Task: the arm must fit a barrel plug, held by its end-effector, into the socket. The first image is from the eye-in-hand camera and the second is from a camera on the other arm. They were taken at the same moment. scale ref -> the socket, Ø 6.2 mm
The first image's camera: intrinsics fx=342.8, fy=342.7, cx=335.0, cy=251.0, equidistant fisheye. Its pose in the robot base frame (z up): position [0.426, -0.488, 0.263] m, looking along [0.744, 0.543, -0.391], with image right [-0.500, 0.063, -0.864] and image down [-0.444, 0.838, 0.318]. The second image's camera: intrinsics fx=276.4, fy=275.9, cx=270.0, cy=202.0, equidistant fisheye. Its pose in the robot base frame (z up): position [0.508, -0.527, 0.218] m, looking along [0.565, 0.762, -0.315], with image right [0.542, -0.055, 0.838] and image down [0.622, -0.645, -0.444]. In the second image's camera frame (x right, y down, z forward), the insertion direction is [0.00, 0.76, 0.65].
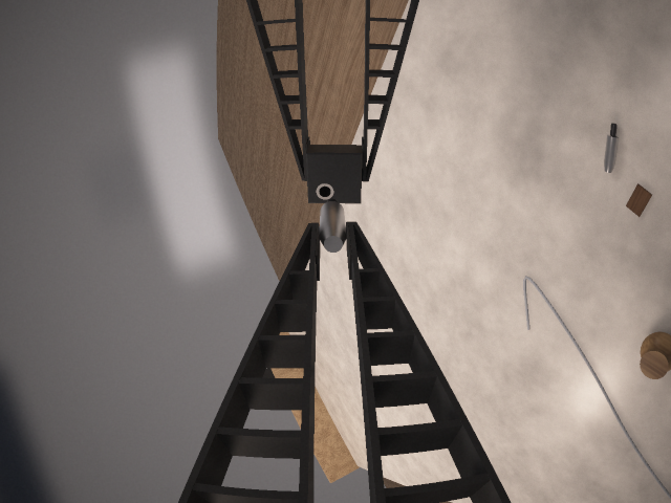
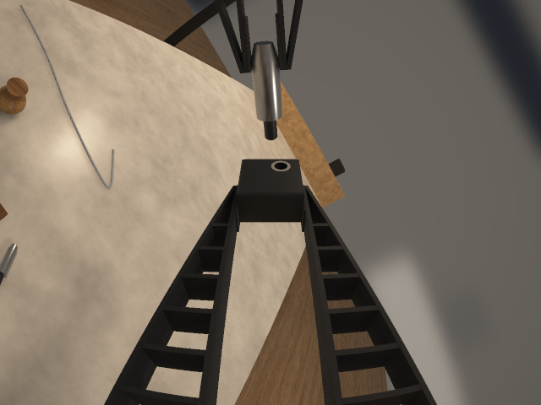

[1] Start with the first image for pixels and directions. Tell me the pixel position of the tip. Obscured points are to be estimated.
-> (331, 203)
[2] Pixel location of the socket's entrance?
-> (324, 191)
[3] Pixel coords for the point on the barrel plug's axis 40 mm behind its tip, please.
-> (333, 242)
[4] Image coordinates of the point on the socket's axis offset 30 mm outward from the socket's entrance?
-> (319, 218)
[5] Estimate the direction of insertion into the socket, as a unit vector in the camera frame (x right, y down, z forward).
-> [0.05, -0.55, 0.84]
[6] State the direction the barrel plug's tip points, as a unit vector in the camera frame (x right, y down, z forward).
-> [-0.02, -0.48, 0.88]
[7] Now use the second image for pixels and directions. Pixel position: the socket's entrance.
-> (280, 166)
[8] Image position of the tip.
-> (271, 138)
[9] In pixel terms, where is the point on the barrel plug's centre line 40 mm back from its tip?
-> (263, 47)
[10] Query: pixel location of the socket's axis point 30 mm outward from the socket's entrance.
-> (282, 104)
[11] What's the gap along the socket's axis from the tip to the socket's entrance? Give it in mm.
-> 15 mm
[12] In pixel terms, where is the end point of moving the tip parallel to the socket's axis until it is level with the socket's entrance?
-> (271, 166)
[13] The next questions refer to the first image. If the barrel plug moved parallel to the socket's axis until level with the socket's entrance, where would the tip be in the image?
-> (333, 191)
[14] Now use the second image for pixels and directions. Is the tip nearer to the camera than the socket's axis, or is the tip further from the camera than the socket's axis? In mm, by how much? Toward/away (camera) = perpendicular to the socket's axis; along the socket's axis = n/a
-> 0 mm
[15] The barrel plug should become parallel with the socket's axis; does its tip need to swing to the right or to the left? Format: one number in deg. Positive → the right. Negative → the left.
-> -4
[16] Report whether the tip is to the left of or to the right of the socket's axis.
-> Left
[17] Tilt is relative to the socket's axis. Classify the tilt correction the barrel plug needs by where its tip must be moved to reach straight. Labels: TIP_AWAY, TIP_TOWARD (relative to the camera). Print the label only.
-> TIP_TOWARD
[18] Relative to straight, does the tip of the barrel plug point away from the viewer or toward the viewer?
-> away
